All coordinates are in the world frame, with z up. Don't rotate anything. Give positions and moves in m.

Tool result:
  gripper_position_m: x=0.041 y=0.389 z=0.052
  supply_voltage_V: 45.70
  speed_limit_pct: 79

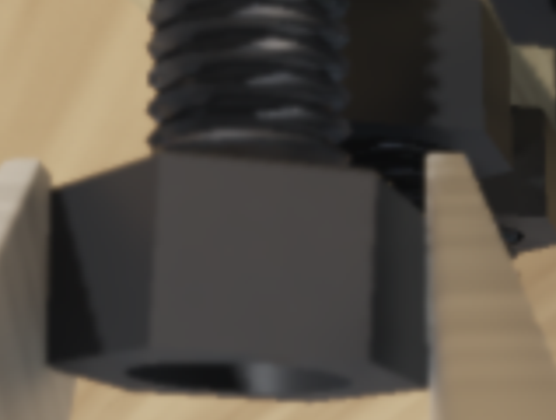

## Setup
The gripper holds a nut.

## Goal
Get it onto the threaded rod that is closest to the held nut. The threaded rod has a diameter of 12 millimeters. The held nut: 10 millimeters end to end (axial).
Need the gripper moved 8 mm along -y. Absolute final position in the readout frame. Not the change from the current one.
x=0.041 y=0.381 z=0.052
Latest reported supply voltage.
45.70 V
